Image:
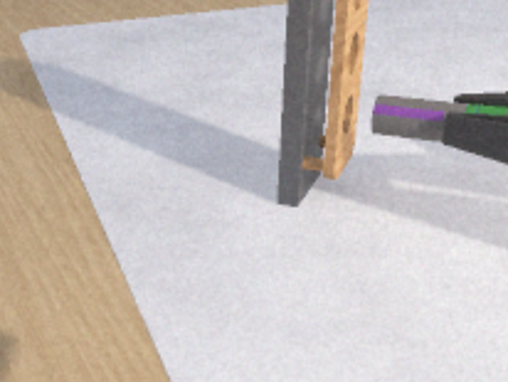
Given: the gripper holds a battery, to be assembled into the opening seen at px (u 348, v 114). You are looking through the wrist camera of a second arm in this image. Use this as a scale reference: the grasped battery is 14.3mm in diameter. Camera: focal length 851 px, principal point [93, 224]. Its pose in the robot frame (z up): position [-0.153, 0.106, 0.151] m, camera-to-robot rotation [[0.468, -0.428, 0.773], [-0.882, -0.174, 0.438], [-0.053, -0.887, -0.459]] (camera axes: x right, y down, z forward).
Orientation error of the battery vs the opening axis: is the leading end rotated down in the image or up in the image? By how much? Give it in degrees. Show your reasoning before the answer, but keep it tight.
Leading end at [375, 114]
20 mm back along its center line: [433, 120]
If it were straight, that would be at [433, 120]
The difference has a component of 0.0 px up in the image
At about 2.87 px/mm, that's 0.0 / 2.87 = 0.0 mm
Its rear end leans asin(0.0 / 20) = 0° that way
Answer: 0 degrees
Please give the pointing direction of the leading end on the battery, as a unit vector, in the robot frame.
[0.00, 1.00, 0.00]
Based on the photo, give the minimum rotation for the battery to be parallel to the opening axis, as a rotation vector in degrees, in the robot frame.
[0, 0, 0]
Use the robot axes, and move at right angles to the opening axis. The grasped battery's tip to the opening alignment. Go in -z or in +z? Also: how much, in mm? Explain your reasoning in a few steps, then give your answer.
Move down in the image ≈ 1.3 mm, along [-0.35, 0.00, -0.94]
Move away from the camera ≈ 9.5 mm, along [0.94, 0.00, -0.35]
z: 1.3 × -0.94 + 9.5 × -0.35 = -4.5 mm
Answer: -z, 4.5 mm
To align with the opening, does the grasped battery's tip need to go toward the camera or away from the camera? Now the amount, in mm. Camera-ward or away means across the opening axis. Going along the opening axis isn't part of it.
Unclear from this view: somewhere between 4.0 mm away and 24.0 mm away. I'd look again from closer, or from another side.
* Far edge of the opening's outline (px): [352, 114]
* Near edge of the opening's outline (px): [344, 114]
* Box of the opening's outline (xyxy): [343, 94, 353, 134]
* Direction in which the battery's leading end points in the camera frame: [-0.88, -0.17, 0.44]
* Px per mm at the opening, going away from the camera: 0.5
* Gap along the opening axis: 11.3 mm
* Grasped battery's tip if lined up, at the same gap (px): [378, 118]
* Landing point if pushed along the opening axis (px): [343, 110]
